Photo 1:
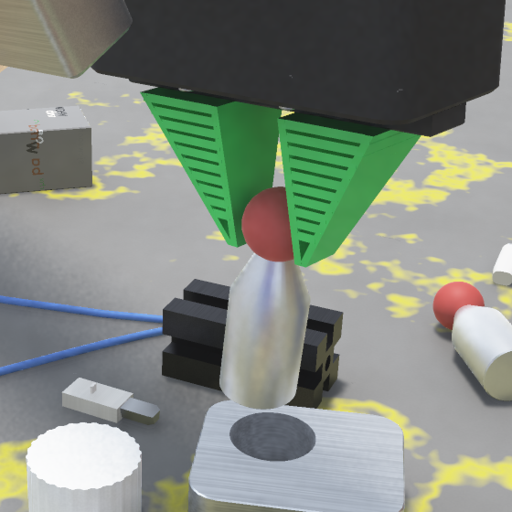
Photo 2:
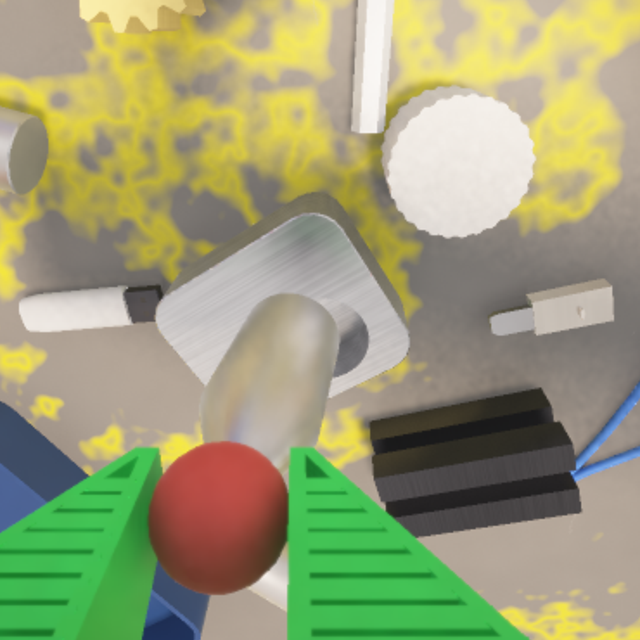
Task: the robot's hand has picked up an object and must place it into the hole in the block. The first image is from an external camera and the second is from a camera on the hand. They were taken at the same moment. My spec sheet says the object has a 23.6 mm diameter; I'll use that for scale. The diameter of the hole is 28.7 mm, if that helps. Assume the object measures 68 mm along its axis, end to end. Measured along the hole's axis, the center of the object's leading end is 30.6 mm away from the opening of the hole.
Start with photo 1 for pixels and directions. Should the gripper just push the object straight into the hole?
No. Tilt the object's tail end 4° left and 5° away from the camera, pivoting on its leading end. Shift the object 5.7 mm right and 19.0 mm away from the camera. Then slide it straight in.
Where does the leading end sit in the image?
[257, 386]
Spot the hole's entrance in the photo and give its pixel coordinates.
[272, 436]
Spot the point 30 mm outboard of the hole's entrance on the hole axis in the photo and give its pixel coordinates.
[277, 358]
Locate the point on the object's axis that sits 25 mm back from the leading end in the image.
[266, 318]
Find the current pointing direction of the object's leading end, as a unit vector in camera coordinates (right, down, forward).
[-0.05, 0.85, 0.52]
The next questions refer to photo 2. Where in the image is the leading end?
[291, 336]
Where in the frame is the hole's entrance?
[322, 340]
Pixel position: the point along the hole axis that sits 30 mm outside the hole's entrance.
[318, 398]
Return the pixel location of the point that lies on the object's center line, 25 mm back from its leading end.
[268, 394]
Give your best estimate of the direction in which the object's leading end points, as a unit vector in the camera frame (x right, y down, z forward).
[0.18, -0.40, 0.90]
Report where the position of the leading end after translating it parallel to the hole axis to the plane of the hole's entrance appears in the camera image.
[300, 284]
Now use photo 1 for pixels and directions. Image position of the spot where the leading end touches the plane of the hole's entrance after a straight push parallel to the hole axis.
[253, 468]
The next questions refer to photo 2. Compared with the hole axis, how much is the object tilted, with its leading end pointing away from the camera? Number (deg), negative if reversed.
1
